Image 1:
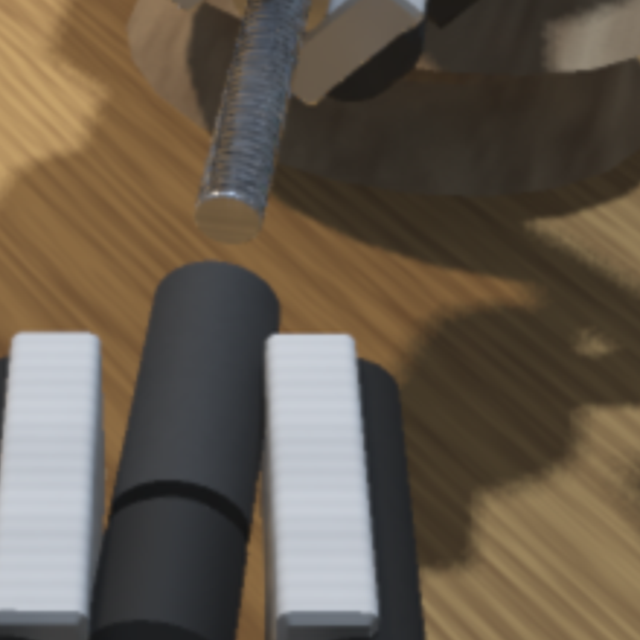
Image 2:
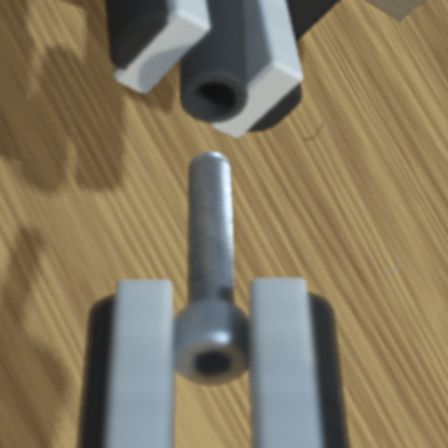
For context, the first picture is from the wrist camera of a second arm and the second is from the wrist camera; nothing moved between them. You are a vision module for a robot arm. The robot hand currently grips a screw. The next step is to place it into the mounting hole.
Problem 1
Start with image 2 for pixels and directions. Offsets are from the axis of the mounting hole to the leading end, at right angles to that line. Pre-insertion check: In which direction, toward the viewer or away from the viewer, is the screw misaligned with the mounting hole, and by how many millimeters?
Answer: Away from the viewer, 1.7 mm
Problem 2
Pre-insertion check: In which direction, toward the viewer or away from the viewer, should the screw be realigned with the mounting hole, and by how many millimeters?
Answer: Toward the viewer, 1.7 mm
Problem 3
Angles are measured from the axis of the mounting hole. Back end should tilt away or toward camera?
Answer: away
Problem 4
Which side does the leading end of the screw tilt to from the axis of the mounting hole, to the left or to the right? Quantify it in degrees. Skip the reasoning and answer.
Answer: 0°
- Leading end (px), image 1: (227, 220)
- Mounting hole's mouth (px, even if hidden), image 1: (217, 304)
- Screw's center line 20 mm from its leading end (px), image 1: (270, 40)
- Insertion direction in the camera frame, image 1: [-0.13, 0.69, -0.71]
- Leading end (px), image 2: (209, 167)
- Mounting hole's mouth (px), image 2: (213, 99)
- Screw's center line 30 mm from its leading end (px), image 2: (211, 360)
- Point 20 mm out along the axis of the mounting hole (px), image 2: (216, 217)
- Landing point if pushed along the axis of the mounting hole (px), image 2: (208, 110)
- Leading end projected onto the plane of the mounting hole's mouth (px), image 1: (209, 322)
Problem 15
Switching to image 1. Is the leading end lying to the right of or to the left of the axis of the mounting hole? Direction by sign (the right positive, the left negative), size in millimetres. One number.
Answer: -0.3
